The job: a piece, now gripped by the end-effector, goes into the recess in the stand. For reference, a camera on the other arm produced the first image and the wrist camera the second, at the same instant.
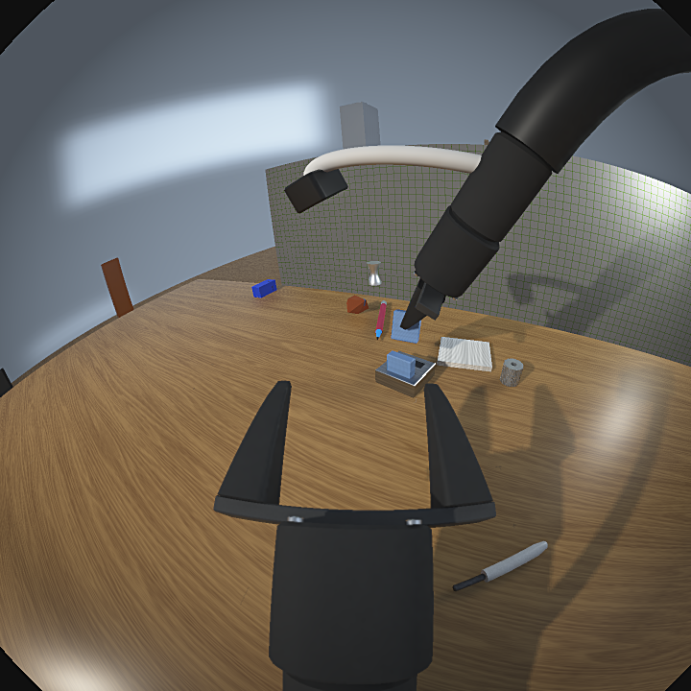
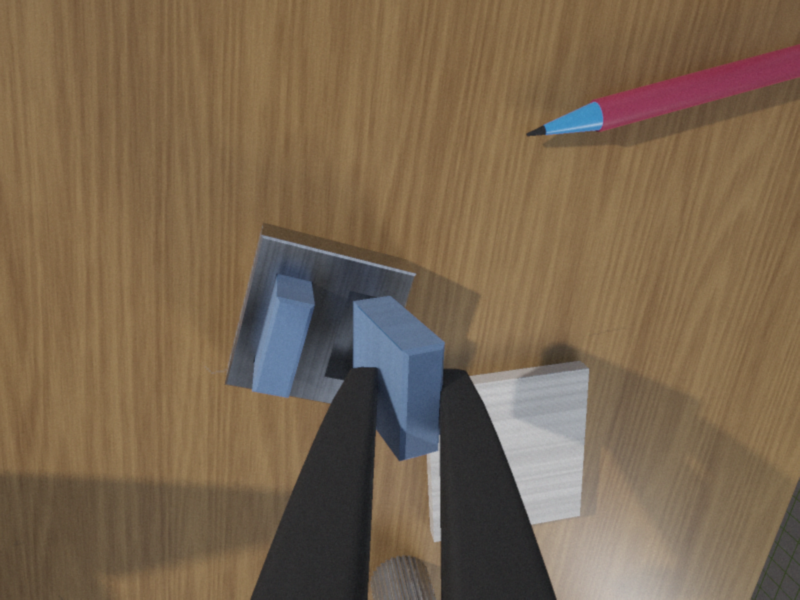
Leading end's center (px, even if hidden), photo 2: (370, 346)
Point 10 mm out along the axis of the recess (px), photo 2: (358, 354)
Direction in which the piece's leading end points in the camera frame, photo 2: [-0.42, -0.35, 0.84]
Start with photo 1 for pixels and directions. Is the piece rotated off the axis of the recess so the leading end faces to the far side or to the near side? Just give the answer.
Near side
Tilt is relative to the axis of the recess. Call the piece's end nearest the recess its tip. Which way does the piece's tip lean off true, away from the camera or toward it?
Toward
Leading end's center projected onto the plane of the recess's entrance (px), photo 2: (358, 312)
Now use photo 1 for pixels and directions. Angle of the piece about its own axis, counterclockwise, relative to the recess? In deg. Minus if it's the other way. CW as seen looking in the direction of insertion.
16.7
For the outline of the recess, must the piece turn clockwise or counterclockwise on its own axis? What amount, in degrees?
16.7° clockwise
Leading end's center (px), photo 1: (404, 340)
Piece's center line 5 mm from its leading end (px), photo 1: (405, 335)
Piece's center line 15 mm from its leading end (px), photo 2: (398, 377)
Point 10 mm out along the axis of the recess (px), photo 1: (411, 352)
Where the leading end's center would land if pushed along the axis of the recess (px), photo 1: (404, 359)
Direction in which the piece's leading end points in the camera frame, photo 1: [-0.06, 0.94, 0.33]
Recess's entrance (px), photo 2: (353, 338)
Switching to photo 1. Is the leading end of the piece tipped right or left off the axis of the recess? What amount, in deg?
5.2° left
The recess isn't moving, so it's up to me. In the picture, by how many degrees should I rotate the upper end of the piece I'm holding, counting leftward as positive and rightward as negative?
5.2°
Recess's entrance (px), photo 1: (411, 361)
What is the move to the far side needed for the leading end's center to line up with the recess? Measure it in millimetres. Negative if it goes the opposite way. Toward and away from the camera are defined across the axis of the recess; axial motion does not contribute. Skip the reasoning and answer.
-3.0
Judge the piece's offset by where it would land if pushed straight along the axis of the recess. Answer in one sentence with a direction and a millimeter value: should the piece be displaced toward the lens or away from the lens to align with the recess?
It should be displaced 3.0 mm toward the lens.
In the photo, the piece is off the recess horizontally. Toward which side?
The left side
